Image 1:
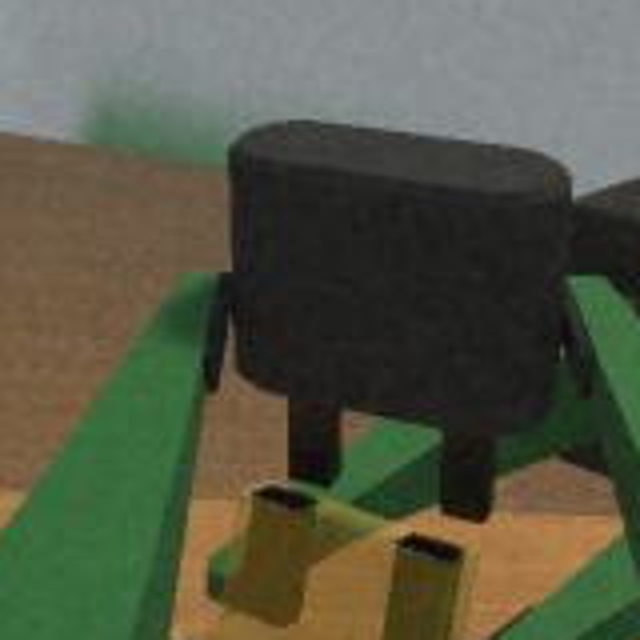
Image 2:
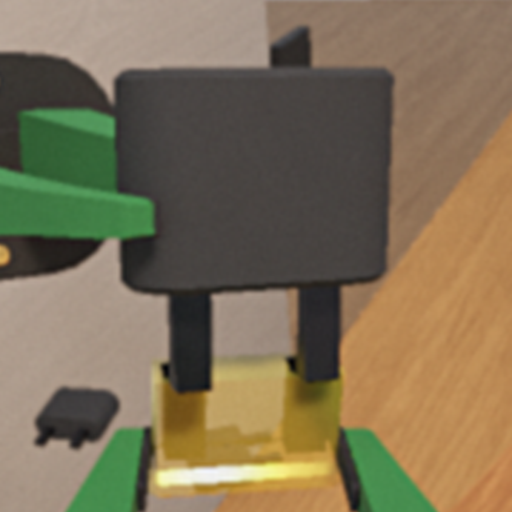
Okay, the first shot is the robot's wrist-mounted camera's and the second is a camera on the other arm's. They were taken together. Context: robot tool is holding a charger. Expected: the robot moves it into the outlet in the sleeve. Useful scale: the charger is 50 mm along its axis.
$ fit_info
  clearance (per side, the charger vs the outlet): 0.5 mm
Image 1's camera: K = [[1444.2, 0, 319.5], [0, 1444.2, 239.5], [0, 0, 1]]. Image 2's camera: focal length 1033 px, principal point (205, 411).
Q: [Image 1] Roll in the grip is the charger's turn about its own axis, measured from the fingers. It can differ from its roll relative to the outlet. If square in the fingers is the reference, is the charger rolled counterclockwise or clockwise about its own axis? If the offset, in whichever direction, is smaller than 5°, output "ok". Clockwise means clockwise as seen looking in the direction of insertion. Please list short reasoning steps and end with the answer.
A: Across its leading end, its midline runs from (294, 474) to (488, 519)
Square in the fingers, that would run from (285, 496) to (492, 497)
So it's rolled about 22° clockwise
Final answer: clockwise
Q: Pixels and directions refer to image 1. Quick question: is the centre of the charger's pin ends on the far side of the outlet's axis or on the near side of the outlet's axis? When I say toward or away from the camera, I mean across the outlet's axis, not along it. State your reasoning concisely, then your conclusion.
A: Image 1: leading end at (388, 496), outlet at (356, 521)
Image 2: leading end at (255, 385), outlet at (247, 367)
Let g be the gap along the axis, d the offset away from image 1's camera, and s the offset to the right in image 1
s ≈ 3.8 mm
In image 1 it looks 4.0 mm out along the axis: 0.94 g + 0.34 d = 4.0
In image 2 it looks -3.0 mm out along the axis: 0.87 g - 0.4 d - 0.29 s = -3.0
Solving: g = 1.4 mm, d = 7.8 mm
Final answer: far side
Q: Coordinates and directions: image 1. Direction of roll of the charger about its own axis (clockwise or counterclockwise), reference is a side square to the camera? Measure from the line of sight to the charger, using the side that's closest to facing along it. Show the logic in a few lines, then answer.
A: Across its leading end, its midline runs from (294, 474) to (488, 519)
Square to the camera, that would run from (285, 493) to (493, 499)
So it's rolled about 20° clockwise
Final answer: clockwise
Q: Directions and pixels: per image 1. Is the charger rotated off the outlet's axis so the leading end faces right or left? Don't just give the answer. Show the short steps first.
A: Leading end at (388, 496)
30 mm back along its center line: (393, 297)
If it were straight, that would be at (423, 282)
The difference has a component of 27.4 px left
At about 7.67 px/mm, that's 27.4 / 7.67 = 3.6 mm
Its back end leans asin(3.6 / 30) = 7° that way, so its leading end points right
Final answer: right
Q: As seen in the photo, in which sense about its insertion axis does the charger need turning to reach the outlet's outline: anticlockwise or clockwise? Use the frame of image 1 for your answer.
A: clockwise
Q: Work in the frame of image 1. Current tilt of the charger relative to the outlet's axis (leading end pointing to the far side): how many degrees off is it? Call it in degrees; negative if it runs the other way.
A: 14
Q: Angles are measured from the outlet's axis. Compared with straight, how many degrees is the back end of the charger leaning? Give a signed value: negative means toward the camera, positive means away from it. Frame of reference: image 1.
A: -14°
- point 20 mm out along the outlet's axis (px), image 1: (379, 374)
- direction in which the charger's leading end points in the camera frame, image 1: [0.00, 0.92, 0.39]
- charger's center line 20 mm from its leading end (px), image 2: (255, 264)
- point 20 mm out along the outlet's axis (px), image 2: (252, 260)
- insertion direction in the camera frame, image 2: [-0.02, 0.84, 0.54]
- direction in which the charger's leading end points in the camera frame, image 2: [0.01, 0.96, 0.28]
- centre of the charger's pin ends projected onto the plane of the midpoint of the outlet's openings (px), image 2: (255, 392)
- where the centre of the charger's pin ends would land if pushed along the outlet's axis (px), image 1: (387, 506)
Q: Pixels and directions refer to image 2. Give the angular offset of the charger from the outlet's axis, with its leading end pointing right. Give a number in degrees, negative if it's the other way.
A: 3
